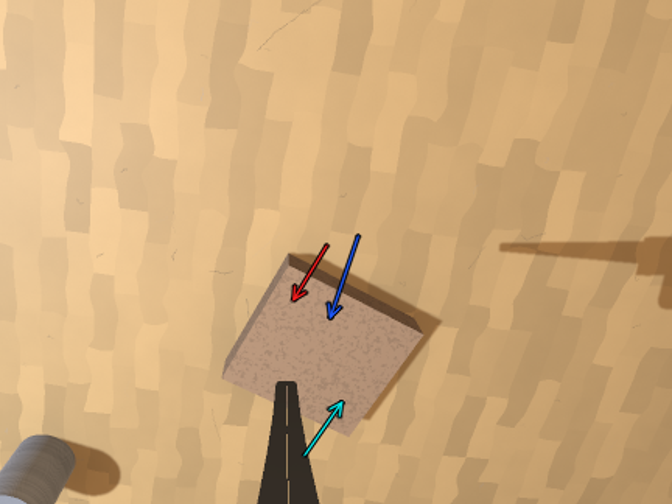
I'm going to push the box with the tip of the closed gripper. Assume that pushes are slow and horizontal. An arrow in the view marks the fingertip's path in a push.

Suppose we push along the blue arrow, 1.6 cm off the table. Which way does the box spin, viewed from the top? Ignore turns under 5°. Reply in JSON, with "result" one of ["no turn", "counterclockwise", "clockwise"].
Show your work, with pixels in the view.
The push goes from (358, 236) to (330, 317).
In the view, it goes mostly down.
The center of mass is at (319, 347). Projected to the push's height, it's at (320, 351).
The push's line passes through the center of mass.
Pushing down, through the center of mass, slides it with almost no turn.
Answer: {"result": "no turn"}
